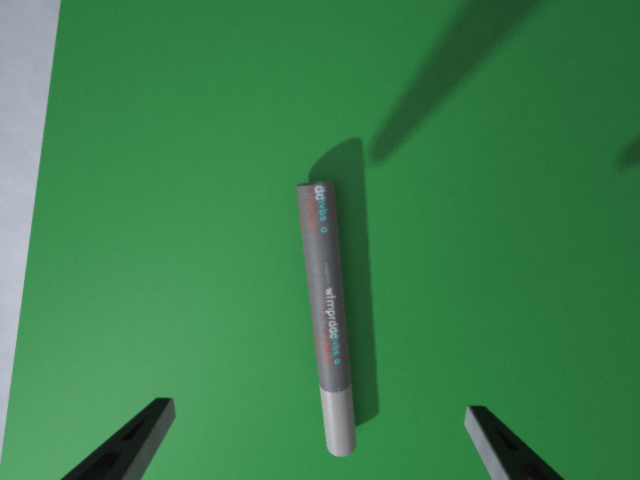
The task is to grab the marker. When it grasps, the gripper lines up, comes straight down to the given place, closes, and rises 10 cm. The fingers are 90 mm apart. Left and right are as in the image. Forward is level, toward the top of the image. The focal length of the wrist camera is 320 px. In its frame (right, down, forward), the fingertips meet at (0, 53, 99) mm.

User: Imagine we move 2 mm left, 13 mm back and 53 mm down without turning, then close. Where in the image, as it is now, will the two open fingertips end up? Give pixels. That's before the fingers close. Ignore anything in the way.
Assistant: (222, 344) and (410, 348)

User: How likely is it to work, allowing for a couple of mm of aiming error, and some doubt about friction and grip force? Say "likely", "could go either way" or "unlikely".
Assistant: could go either way

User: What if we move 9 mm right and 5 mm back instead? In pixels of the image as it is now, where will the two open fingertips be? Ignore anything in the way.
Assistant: (204, 420) and (491, 428)

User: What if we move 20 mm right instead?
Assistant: (240, 408) and (532, 415)

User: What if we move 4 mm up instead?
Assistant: (168, 418) and (471, 425)

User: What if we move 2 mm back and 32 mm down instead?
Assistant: (210, 350) and (431, 355)

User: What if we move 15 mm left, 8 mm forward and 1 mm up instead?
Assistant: (119, 386) and (418, 394)

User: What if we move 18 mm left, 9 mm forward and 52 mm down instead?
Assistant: (185, 303) and (380, 308)

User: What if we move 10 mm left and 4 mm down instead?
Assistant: (148, 398) and (428, 405)
